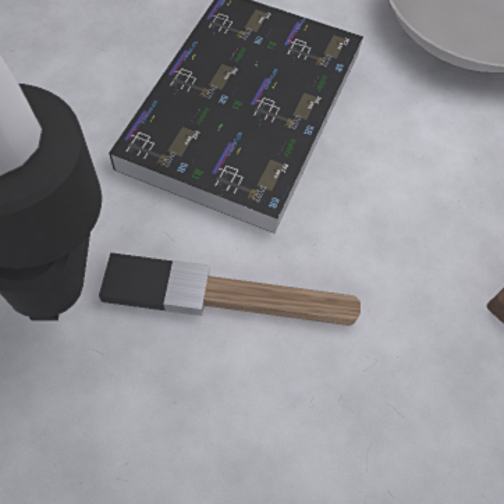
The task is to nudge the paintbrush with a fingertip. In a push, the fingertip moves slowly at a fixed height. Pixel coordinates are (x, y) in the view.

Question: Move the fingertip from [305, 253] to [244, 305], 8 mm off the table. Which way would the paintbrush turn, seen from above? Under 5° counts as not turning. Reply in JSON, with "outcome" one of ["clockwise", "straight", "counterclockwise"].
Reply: {"outcome": "clockwise"}
